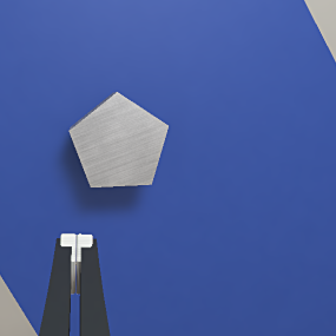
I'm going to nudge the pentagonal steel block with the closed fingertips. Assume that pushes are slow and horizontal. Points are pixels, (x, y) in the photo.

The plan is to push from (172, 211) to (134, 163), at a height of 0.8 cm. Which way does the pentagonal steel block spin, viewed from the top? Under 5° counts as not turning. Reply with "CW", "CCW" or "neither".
neither

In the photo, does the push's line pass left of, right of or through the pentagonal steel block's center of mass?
Through it

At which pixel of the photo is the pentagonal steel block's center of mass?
(117, 141)

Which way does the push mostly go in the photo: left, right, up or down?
up
